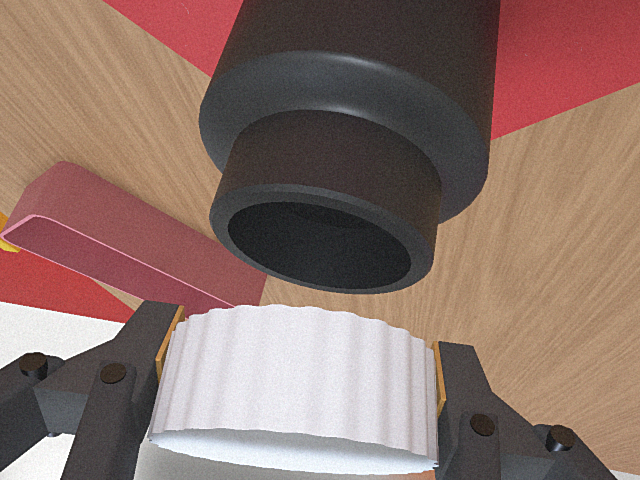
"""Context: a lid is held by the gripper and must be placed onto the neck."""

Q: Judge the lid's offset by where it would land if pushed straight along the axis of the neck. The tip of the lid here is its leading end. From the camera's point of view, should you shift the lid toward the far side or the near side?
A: The near side
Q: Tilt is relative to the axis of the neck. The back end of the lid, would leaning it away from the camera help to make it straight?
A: Yes
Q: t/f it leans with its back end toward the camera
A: true
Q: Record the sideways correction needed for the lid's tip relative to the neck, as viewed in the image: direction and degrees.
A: Right, 7°
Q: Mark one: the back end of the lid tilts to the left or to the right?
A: right
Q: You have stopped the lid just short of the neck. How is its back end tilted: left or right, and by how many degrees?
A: Right, 7°
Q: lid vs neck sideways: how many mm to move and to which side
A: 2.0 mm, left
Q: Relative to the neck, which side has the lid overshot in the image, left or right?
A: Right
